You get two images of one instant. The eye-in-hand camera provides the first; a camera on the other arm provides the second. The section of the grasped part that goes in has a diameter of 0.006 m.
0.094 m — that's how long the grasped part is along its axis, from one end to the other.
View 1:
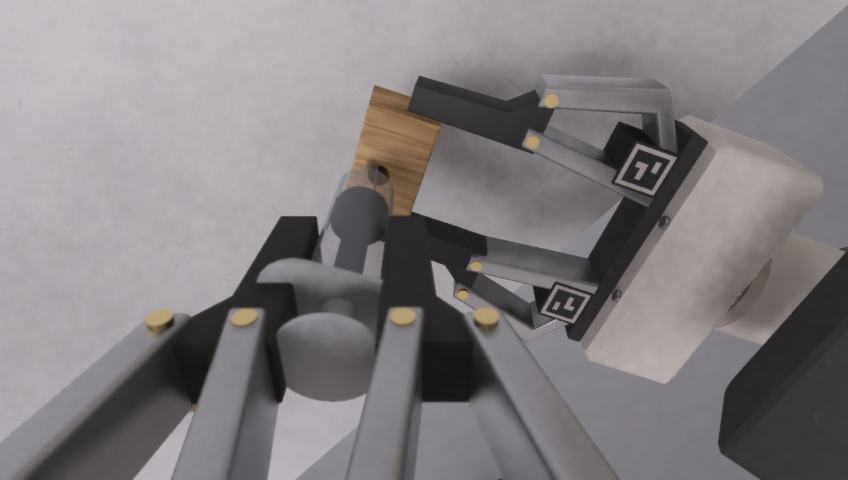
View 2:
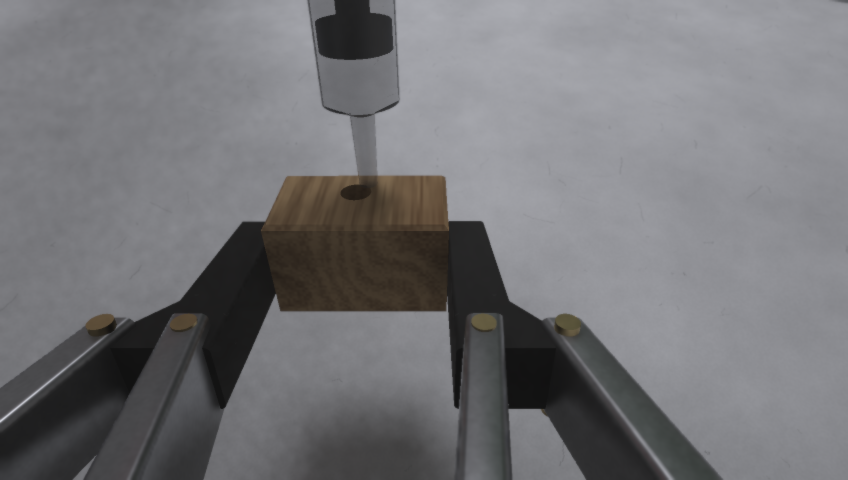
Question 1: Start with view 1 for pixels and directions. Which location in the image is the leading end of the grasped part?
(371, 166)
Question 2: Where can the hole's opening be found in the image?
(378, 175)
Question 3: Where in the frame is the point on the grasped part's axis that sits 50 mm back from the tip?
(354, 240)
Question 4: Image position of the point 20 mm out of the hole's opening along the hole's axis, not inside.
(374, 200)
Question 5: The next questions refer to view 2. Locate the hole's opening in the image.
(355, 192)
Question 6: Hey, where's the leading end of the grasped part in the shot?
(368, 183)
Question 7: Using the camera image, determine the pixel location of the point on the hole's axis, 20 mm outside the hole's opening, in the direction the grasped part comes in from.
(348, 118)
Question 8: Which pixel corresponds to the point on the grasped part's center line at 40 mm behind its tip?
(353, 19)
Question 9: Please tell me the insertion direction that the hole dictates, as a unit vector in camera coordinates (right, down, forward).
[0.00, 0.81, 0.59]
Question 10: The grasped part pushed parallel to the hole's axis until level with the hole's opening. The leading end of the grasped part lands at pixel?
(368, 185)
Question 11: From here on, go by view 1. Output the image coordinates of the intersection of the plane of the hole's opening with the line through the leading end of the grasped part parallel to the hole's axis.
(371, 165)
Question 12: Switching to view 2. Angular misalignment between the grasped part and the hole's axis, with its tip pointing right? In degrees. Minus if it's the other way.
+1
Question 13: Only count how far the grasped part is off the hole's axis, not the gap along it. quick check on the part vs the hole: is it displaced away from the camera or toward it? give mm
away from the camera, 2.8 mm
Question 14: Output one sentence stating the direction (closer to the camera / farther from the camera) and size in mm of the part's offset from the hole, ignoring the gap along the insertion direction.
The part is 2.8 mm farther from the camera.
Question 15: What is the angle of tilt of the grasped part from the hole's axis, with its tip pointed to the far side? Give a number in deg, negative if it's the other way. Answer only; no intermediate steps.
-1
